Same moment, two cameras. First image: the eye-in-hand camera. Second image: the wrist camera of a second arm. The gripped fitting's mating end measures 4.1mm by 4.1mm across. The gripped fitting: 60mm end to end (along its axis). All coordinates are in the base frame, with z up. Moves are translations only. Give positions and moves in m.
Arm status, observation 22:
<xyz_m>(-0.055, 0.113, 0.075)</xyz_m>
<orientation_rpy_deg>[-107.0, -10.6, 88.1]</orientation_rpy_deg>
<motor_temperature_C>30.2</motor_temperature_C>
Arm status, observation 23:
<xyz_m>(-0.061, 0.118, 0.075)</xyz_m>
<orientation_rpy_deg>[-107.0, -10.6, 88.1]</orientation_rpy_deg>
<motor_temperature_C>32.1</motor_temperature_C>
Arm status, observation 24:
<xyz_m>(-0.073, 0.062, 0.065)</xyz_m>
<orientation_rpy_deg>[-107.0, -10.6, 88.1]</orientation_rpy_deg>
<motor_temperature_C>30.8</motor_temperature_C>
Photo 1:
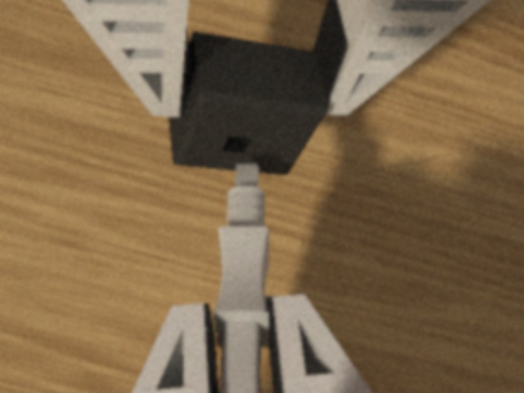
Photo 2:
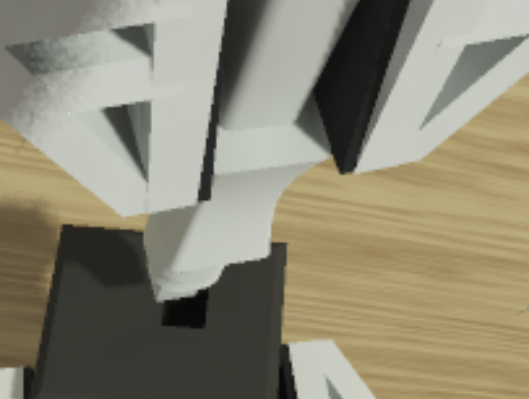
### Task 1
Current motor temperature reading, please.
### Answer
30.8 C
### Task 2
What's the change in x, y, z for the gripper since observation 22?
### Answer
(-0.018, -0.051, -0.010)
